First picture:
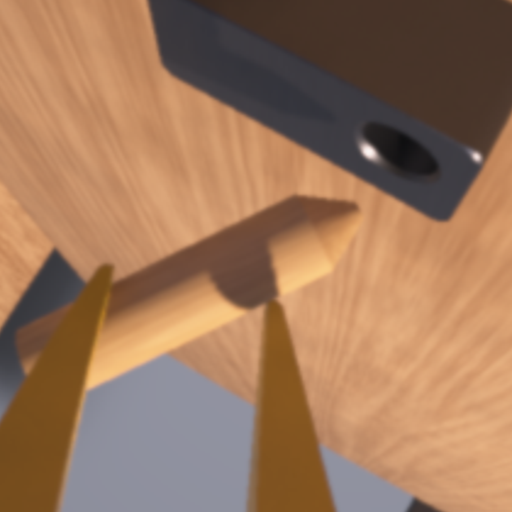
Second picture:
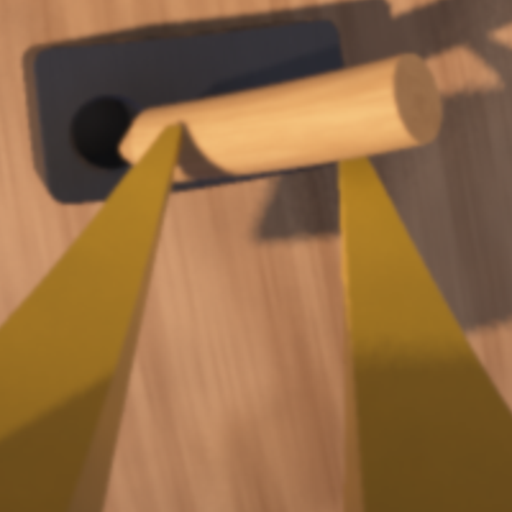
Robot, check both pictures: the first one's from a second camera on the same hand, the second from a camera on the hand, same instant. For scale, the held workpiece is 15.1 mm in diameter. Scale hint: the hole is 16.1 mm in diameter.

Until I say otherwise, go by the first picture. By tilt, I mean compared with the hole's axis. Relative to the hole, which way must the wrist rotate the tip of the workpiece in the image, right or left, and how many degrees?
Left, 33 degrees
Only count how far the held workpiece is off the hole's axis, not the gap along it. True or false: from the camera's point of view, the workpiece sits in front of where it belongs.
True
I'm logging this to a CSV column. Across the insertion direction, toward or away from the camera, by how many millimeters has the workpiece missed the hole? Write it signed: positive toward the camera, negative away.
1.4
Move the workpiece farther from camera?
Yes
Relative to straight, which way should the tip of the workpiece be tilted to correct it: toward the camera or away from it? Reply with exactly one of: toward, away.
away
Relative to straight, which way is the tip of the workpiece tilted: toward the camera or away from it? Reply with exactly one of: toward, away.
toward
